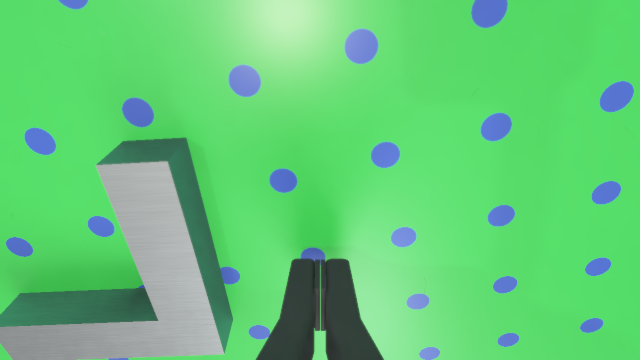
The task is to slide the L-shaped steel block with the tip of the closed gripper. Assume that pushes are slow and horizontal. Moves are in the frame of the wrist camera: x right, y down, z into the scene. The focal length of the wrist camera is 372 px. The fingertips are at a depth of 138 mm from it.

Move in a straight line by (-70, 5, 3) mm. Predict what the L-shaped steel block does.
It slides along with almost no turn.
